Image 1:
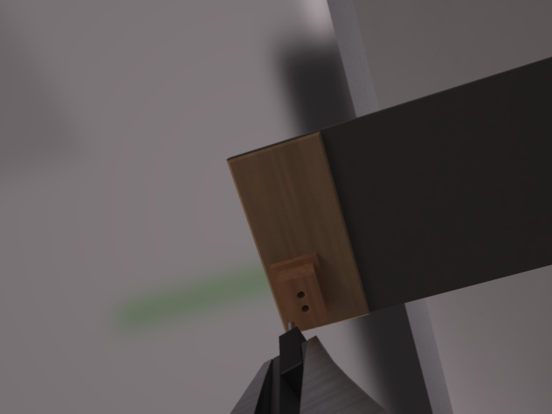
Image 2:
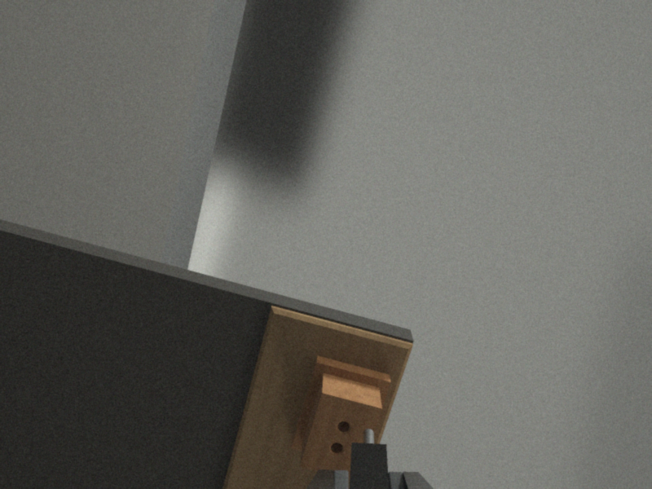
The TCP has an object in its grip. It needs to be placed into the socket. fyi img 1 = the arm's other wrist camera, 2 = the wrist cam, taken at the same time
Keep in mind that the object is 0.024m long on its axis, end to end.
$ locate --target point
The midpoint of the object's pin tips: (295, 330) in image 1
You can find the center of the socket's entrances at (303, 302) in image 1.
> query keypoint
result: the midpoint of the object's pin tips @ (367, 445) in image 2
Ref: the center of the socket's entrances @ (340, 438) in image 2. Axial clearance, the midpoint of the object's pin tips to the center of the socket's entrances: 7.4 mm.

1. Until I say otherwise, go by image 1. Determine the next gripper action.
Swing the object's back end 2.5° left, pivoting on its tip. Turn it 14.7° clockwise, as seen from its back end. Shift the object 3.1 mm right and 5.3 mm to the near side. Then slide it straight in.
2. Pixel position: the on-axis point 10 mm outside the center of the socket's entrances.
(305, 319)
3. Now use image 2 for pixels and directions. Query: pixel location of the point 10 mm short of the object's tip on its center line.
(368, 478)
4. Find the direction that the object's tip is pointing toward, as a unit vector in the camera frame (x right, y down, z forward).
[0.07, -0.24, 0.97]
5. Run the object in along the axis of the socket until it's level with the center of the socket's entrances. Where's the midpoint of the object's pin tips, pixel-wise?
(366, 424)
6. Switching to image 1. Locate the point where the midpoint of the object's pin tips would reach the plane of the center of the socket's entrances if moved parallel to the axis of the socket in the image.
(295, 317)
